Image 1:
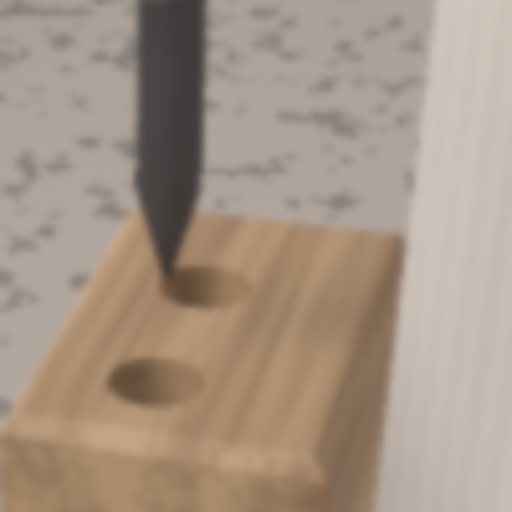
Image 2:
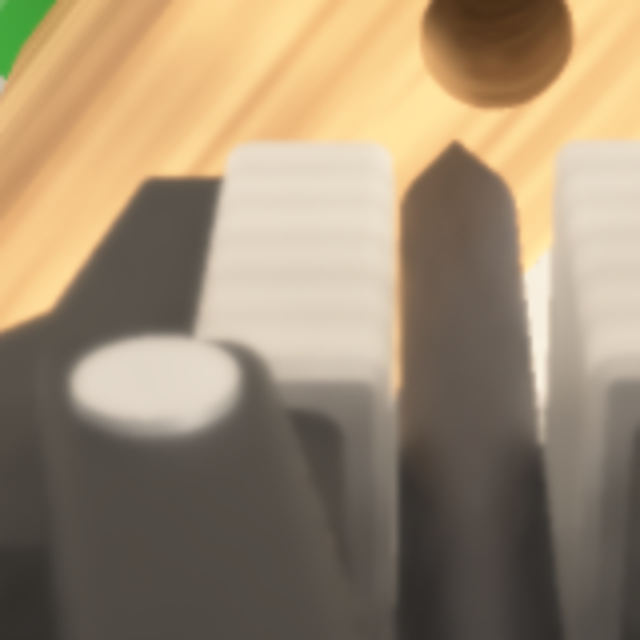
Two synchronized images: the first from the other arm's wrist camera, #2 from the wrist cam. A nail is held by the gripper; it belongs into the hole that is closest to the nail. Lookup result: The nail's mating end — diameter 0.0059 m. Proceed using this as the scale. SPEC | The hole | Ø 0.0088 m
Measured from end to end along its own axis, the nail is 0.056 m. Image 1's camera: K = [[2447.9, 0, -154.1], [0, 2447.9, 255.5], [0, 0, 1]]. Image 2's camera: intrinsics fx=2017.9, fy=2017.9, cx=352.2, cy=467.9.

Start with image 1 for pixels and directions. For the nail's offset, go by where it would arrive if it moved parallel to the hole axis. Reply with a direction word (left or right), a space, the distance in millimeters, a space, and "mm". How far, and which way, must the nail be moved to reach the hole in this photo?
left 1 mm

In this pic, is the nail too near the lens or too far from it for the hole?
Too far

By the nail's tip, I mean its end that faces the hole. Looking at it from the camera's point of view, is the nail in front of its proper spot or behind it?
behind
